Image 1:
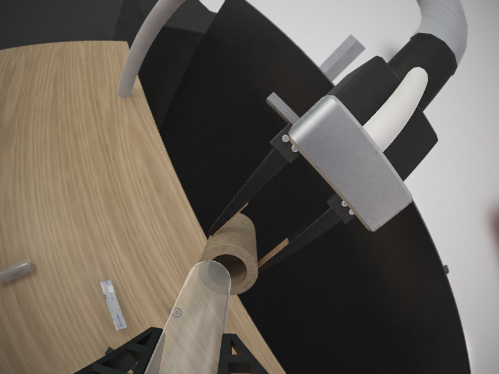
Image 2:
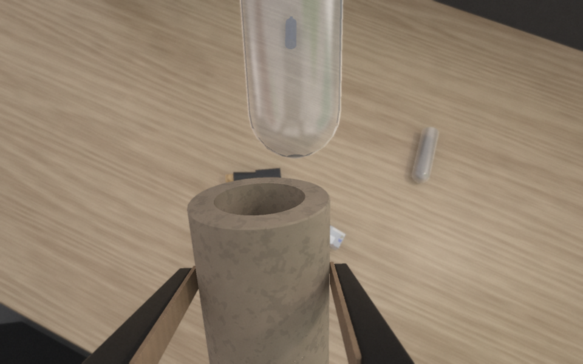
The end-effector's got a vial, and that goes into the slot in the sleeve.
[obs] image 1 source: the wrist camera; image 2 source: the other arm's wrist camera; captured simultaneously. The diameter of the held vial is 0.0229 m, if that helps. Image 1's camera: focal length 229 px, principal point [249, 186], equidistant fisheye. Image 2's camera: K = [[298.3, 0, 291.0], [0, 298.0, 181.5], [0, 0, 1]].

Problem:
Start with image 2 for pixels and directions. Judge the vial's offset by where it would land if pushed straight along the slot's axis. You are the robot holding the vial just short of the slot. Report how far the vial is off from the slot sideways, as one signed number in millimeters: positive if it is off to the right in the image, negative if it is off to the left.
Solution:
+9.9 mm
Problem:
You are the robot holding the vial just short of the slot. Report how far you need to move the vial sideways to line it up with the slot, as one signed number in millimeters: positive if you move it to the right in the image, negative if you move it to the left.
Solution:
-9.9 mm
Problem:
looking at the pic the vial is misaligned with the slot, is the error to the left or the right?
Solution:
to the right
